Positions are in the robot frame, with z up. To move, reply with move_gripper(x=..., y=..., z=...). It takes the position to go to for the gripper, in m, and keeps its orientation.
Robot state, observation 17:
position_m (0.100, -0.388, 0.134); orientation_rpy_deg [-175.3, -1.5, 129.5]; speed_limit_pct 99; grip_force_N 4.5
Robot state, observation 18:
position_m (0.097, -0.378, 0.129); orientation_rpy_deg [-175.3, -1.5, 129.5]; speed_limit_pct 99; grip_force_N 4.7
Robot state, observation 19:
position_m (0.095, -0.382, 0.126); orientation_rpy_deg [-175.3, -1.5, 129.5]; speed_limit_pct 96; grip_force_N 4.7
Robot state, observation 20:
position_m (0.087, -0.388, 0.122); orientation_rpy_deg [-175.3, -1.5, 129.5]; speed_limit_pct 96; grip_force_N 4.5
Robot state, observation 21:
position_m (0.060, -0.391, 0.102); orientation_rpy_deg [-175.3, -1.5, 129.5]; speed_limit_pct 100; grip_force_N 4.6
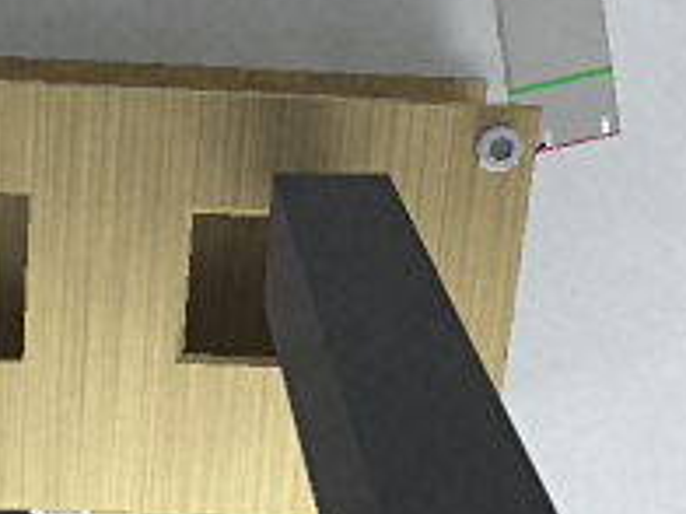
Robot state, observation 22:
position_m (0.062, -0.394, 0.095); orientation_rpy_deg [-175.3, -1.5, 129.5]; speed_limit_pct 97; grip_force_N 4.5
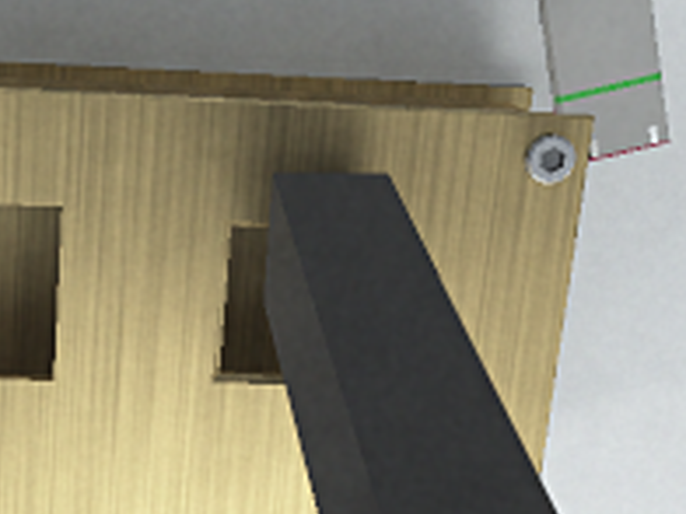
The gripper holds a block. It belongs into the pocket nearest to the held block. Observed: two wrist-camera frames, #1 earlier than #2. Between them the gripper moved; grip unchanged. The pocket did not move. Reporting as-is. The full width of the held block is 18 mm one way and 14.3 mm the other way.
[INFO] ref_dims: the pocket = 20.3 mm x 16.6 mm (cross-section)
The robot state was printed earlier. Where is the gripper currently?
(0.062, -0.394, 0.095)
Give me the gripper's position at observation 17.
(0.100, -0.388, 0.134)
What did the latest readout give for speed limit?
97%
